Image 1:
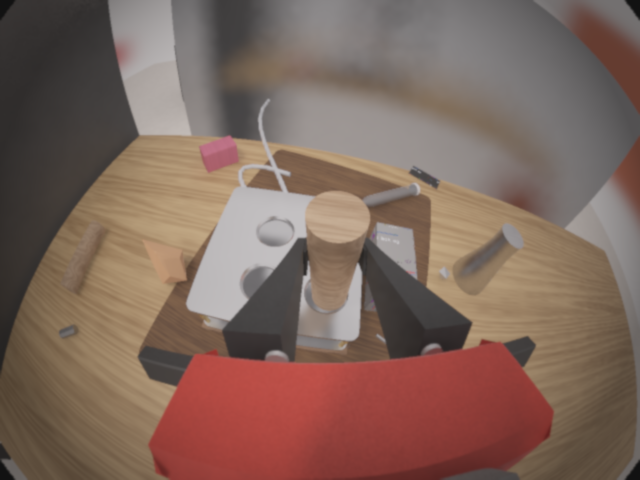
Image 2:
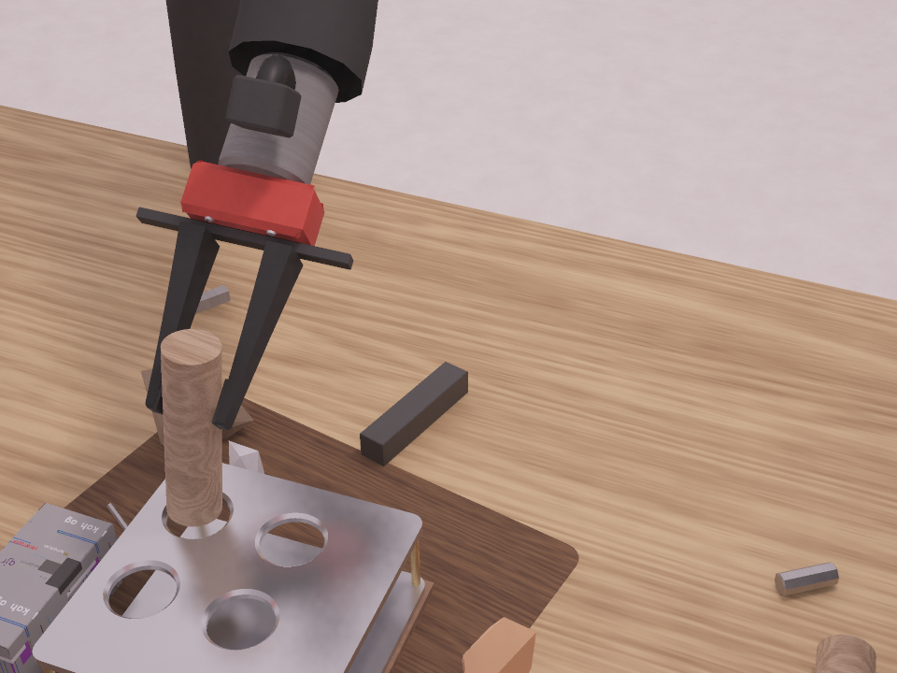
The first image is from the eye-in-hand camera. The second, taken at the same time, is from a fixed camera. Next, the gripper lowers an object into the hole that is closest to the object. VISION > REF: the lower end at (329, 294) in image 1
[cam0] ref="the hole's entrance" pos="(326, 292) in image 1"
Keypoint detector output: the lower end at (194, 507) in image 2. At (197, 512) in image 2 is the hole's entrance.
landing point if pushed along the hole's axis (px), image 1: (329, 294)

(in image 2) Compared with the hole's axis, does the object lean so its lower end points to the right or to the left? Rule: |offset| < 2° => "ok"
left
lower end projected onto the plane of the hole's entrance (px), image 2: (194, 509)
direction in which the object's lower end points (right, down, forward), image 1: [0.00, 0.53, 0.85]
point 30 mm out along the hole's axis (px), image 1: (331, 277)

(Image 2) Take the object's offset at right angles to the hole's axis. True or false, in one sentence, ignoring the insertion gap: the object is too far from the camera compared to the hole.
True, it is too far from the camera.
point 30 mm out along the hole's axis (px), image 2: (189, 472)
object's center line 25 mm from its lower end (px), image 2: (193, 473)
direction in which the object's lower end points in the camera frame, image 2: [-0.10, 0.81, 0.58]
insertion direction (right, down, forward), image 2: [0.01, 0.79, 0.61]
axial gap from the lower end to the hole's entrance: 2.0 mm
